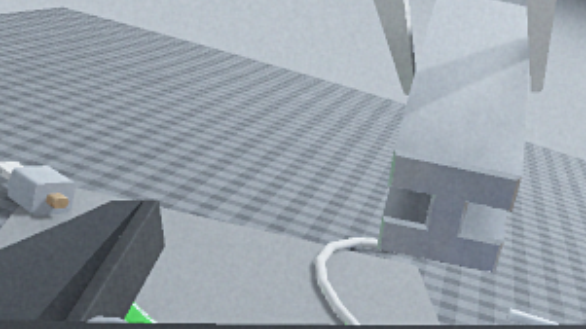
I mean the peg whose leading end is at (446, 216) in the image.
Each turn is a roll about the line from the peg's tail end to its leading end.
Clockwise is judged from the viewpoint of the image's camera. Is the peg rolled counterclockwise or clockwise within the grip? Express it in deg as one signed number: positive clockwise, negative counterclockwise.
15

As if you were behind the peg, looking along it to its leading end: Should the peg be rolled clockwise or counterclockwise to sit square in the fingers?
Clockwise
